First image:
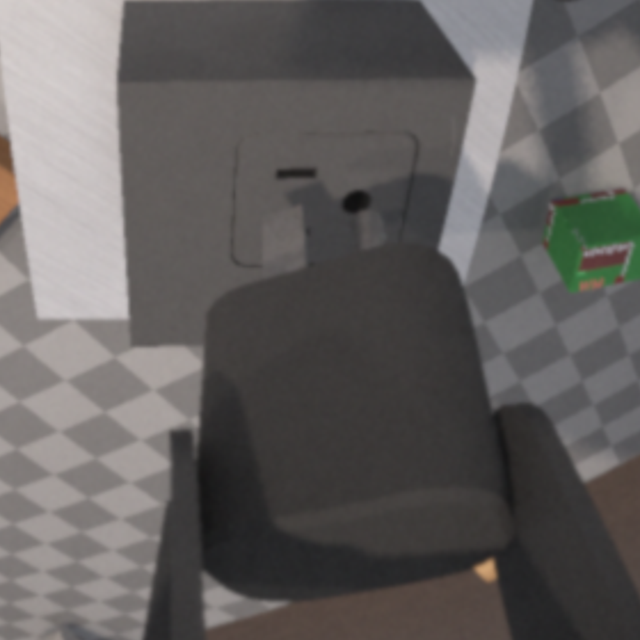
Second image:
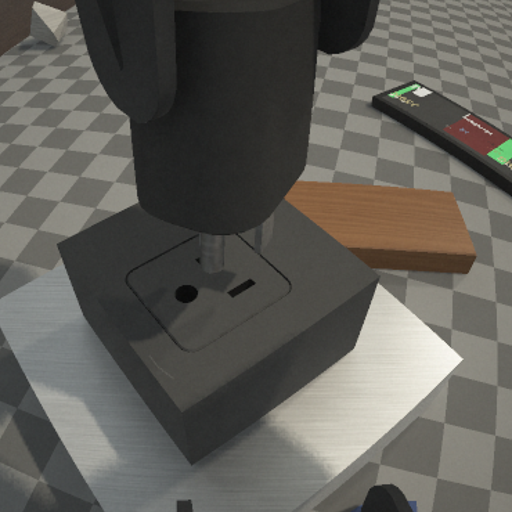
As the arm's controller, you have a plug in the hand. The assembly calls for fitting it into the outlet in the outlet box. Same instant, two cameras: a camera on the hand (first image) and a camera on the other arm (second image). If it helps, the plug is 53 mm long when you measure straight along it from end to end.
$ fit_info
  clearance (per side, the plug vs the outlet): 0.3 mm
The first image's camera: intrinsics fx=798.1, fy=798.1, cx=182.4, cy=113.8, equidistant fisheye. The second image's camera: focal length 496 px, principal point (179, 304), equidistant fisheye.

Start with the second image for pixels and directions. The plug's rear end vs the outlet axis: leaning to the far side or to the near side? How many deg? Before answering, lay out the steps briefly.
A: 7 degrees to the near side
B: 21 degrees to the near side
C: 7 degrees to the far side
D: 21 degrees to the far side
Tip at (225, 250)
30 mm back along its center line: (227, 116)
If it were straight, that would be at (222, 126)
The difference has a component of 11.3 px to the far side
At about 3.03 px/mm, that's 11.3 / 3.03 = 3.7 mm
Its rear end leans asin(3.7 / 30) = 7° that way, so its tip points to the near side
Answer: C

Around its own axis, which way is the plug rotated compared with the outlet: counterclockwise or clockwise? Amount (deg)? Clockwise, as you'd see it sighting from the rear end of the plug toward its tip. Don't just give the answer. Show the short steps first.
Across its tip, its midline runs from (194, 240) to (256, 261)
Matched to the outlet, that would run from (204, 233) to (246, 268)
So it's rolled about 26° counterclockwise
Answer: counterclockwise, 26 degrees

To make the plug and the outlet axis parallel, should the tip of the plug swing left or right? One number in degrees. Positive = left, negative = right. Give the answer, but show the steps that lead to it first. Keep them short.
Tip at (225, 250)
30 mm back along its center line: (227, 116)
If it were straight, that would be at (222, 126)
The difference has a component of 6.7 px right
At about 5.93 px/mm, that's 6.7 / 5.93 = 1.1 mm
Its rear end leans asin(1.1 / 30) = 2° that way, so its tip points left
Answer: -2

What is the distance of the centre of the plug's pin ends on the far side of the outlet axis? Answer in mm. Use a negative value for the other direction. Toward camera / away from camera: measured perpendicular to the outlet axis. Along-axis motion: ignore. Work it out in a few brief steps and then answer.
The second image: tip at (225, 250), outlet at (207, 281)
The first image: tip at (330, 230), outlet at (323, 203)
Let g be the gap along the axis, d the offset away from the second image's camera, and s the offset to the right in the second image
s ≈ 4.1 mm
In the second image it looks 6.2 mm out along the axis: 0.65 g + 0.76 d - 0.02 s = 6.2
In the first image it looks -0.1 mm across the axis (right is positive): -0.81 d - 0.59 s = -0.1
Solving: g = 13.0 mm, d = -2.9 mm
Answer: -2.9

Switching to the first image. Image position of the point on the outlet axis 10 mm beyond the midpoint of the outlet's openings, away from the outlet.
(333, 241)

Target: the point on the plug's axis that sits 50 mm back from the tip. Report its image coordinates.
(352, 535)

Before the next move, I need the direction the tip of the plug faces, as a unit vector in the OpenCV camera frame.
[0.07, -0.58, 0.81]

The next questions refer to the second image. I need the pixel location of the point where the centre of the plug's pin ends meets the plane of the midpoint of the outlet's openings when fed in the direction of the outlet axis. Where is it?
(225, 290)

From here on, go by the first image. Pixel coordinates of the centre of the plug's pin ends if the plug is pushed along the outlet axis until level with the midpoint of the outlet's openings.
(315, 180)

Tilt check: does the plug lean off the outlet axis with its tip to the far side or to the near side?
near side

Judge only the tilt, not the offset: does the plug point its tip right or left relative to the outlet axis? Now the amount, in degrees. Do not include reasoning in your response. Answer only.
right, 7 degrees

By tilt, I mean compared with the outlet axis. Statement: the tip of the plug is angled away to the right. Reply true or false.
true
